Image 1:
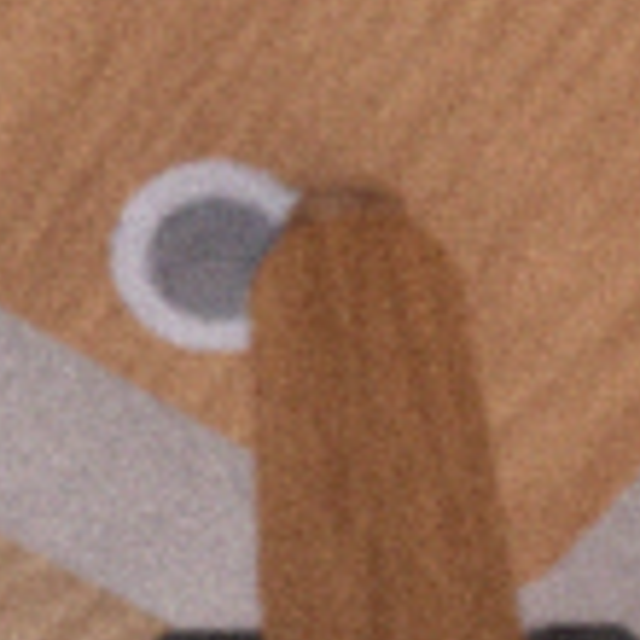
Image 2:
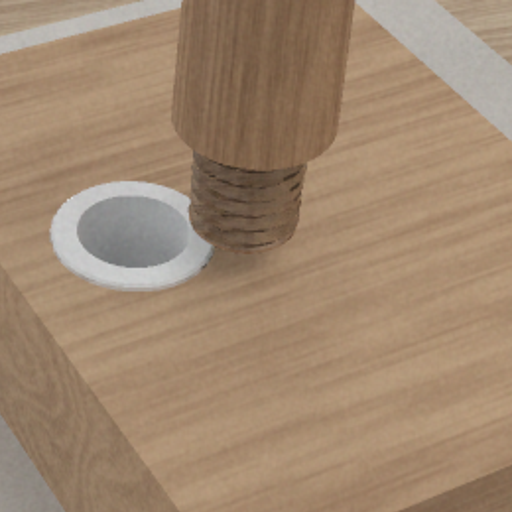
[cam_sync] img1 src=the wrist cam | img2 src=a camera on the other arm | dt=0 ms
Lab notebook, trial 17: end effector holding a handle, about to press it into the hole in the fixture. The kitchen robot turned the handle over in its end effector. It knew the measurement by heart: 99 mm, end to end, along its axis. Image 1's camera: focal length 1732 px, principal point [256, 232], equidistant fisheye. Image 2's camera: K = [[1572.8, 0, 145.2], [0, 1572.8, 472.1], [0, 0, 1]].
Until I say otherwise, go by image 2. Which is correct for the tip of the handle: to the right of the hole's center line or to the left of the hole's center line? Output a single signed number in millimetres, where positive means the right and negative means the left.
15.4
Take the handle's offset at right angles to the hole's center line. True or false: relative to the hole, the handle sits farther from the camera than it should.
False
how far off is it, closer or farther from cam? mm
closer, 1.1 mm
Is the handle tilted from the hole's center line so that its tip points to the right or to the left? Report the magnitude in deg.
0°
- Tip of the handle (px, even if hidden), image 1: [348, 237]
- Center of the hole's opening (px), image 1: [216, 260]
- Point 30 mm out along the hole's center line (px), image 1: [212, 396]
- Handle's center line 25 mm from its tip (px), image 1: [360, 349]
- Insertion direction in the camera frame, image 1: [-0.01, -0.43, 0.90]
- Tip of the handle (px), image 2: [242, 220]
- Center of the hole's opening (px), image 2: [133, 230]
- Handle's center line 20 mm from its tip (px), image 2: [256, 101]
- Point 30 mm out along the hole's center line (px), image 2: [143, 50]
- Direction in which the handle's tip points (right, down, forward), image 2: [-0.05, 0.67, 0.74]
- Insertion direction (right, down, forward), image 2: [-0.05, 0.67, 0.74]
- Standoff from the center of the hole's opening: 4.4 mm
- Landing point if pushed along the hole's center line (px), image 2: [239, 244]
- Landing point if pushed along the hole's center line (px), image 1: [346, 220]
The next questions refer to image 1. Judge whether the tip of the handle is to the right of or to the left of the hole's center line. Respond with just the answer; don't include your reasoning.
Right
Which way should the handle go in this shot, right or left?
It should go left.
